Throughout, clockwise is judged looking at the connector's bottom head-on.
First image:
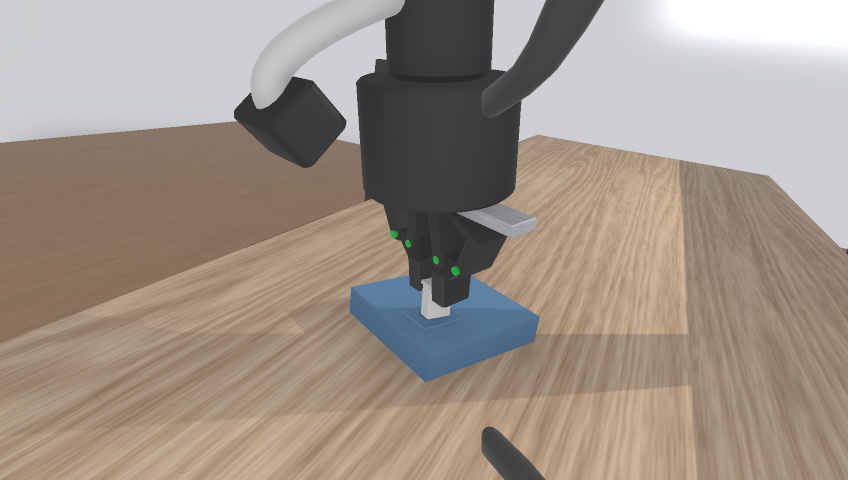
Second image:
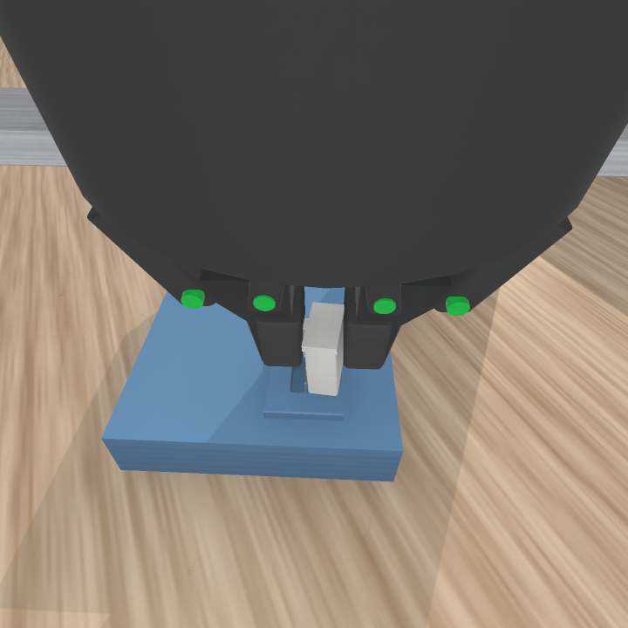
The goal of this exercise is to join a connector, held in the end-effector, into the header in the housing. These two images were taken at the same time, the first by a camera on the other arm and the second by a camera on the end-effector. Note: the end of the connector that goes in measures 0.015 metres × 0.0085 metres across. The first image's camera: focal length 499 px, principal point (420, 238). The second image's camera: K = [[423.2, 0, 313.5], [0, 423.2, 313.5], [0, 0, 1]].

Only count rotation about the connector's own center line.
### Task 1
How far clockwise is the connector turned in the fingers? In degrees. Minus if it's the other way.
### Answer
-8
